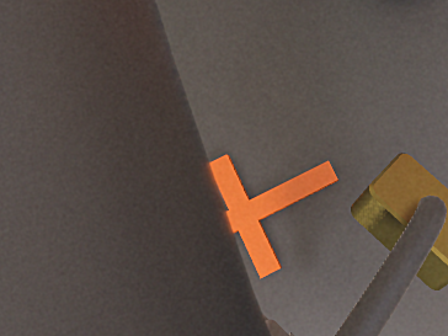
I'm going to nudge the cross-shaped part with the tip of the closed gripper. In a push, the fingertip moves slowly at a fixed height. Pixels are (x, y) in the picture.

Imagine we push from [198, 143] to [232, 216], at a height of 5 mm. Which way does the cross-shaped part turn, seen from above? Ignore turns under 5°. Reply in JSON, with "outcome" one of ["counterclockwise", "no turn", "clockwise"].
{"outcome": "counterclockwise"}
